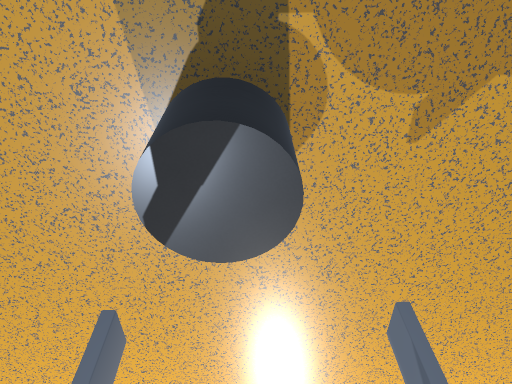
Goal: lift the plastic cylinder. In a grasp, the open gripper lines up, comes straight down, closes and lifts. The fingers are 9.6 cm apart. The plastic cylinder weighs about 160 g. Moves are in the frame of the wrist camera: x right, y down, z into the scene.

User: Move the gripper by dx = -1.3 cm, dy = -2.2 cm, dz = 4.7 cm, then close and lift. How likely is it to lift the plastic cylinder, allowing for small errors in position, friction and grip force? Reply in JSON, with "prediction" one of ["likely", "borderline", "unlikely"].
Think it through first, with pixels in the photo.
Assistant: Open fingertips: [130, 245] and [327, 239]
Their height above the table: 3.5 cm
Way in: clear.
The fingers overlap it by 1.8 cm from their tips.
They only catch its edge, so the first finger pushes it aside.
Answer: {"prediction": "unlikely"}

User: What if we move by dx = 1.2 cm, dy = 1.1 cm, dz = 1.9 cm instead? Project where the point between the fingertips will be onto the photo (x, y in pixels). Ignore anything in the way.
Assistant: [284, 332]

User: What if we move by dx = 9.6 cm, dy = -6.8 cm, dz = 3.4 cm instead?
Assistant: [468, 143]

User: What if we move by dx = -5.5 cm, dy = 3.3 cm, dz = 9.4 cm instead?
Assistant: [167, 319]

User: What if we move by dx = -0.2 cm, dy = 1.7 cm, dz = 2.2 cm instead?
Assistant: [252, 343]
